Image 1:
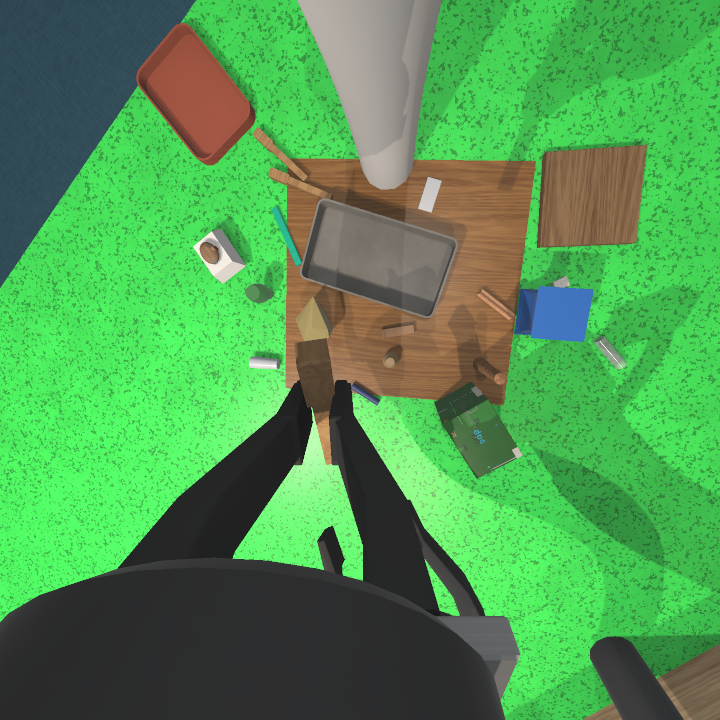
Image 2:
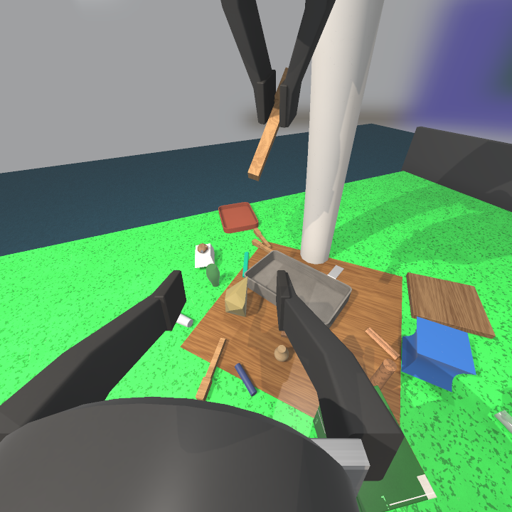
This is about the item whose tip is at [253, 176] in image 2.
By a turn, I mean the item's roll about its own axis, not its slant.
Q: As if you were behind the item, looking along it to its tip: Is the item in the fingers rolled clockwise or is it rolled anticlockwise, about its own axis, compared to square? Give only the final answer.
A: anticlockwise
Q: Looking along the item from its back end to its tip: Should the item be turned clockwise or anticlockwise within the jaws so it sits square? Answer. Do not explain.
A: clockwise
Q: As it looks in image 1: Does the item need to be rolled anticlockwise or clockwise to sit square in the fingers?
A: clockwise
